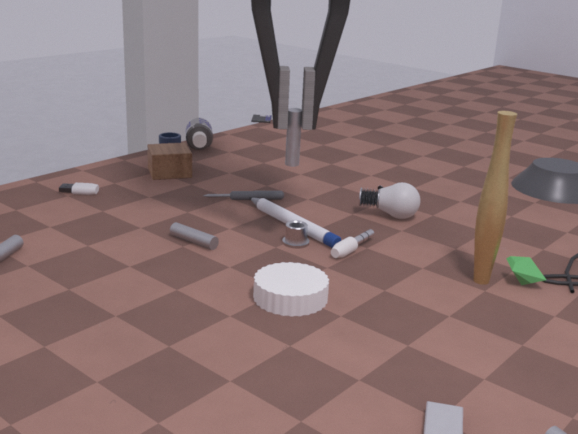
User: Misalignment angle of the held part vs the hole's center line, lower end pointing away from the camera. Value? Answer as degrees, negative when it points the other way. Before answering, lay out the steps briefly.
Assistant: If it were straight, the held part would be seen about 72° from end-on
It's seen about 69° from end-on
Its upper end leans 72 - 69 = 3° closer to the camera, so its lower end points farther from the camera
=> 3
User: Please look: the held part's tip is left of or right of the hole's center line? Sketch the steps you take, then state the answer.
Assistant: Lower end at (292, 164), hole at (296, 224)
Gap along the axis ≈ 50.4 mm
Pushed straight in, it lands at (289, 226)
Its miss has a component of 7.5 px left
Scale that way ≈ 1.28 px/mm
Offset = 7.5 / 1.28 = 5.9 mm
=> left
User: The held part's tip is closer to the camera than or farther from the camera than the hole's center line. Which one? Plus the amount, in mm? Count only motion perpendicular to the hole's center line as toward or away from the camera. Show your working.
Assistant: Lower end at (292, 164), hole at (296, 224)
Gap along the axis ≈ 50.4 mm
Pushed straight in, it lands at (289, 226)
Its miss has a component of 2.2 px closer to the camera
Scale that way ≈ 0.49 px/mm
Offset = 2.2 / 0.49 = 4.5 mm
=> 4.5 mm closer
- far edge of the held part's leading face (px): (292, 161)
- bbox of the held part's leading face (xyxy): [285, 161, 299, 166]
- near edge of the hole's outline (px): (296, 227)
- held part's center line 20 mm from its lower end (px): (293, 138)
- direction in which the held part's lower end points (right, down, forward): [-0.05, 0.91, 0.42]
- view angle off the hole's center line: 68°
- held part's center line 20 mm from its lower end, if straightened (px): (293, 138)
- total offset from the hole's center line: 7.4 mm
